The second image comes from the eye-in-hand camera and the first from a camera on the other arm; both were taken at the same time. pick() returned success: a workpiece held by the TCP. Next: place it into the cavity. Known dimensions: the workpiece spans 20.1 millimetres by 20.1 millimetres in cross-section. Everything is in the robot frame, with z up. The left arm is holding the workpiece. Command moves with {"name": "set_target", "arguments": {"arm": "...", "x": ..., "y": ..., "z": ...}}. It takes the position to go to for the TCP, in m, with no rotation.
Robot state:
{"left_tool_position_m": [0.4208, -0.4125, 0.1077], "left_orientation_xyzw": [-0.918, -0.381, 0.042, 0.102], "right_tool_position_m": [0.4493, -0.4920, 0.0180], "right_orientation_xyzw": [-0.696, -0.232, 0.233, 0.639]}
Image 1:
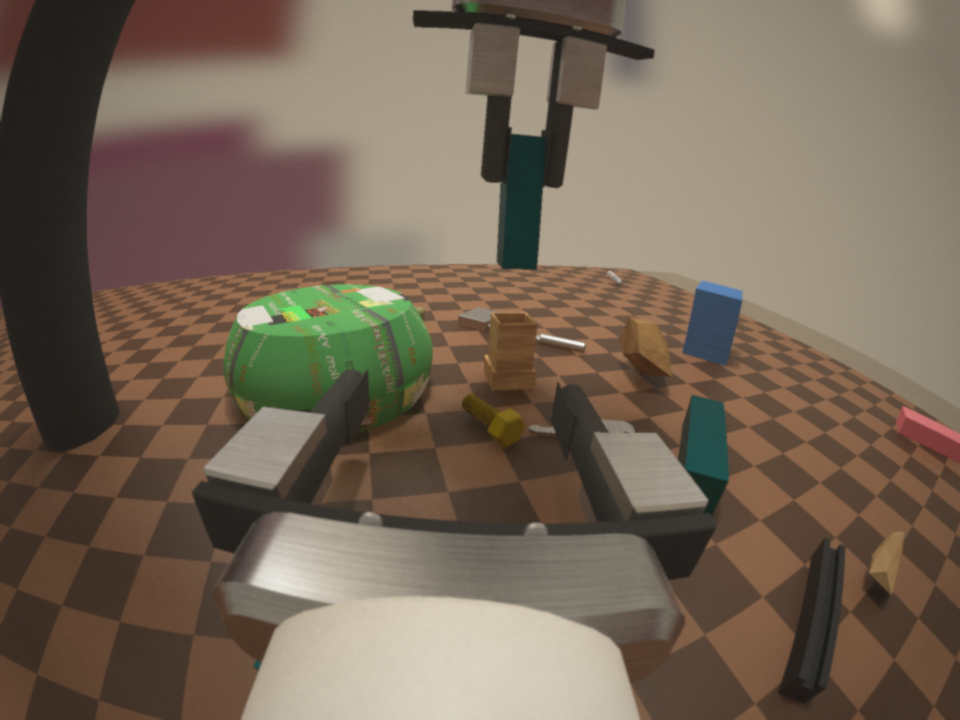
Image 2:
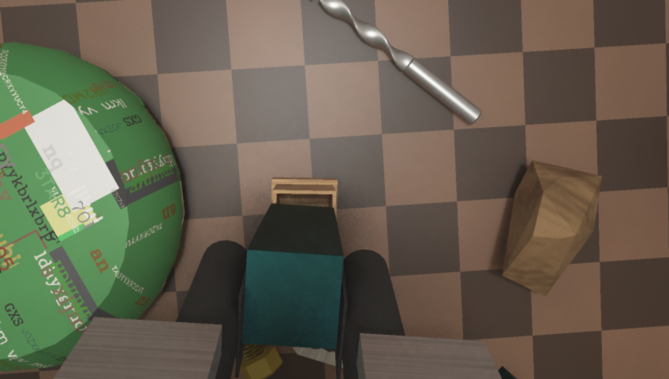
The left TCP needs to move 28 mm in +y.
{"name": "set_target", "arguments": {"arm": "left", "x": 0.4208, "y": -0.3845, "z": 0.1077}}
